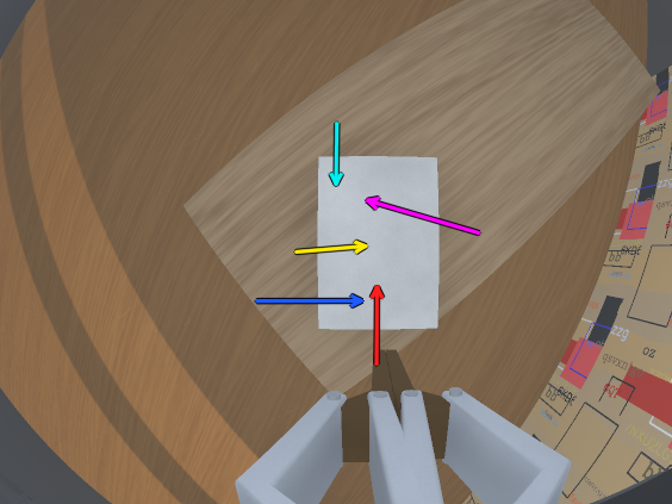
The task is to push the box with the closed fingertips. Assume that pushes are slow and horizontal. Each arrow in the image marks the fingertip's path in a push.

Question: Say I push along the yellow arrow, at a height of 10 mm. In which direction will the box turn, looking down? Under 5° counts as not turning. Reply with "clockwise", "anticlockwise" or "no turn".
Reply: no turn

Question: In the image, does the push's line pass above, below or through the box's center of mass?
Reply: Through it

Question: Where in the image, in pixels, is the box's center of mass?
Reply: [377, 242]

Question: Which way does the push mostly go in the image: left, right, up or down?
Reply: right
